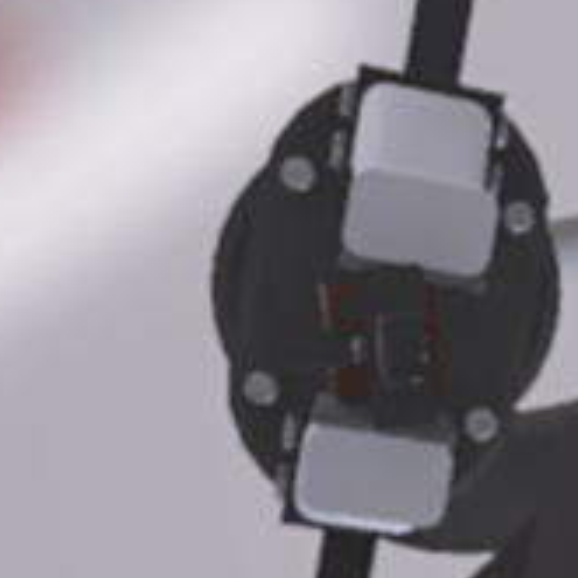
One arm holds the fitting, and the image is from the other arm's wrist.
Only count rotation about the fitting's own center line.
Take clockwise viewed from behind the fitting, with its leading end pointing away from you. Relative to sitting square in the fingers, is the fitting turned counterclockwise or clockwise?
clockwise
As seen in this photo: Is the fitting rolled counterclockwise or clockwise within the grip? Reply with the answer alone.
counterclockwise
